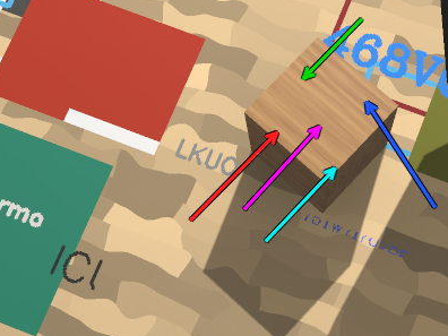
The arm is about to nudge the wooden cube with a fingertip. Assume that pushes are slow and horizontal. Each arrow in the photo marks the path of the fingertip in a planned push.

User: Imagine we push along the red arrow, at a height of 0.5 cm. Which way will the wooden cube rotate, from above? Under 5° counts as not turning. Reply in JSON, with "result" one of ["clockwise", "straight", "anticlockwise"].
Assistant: {"result": "clockwise"}
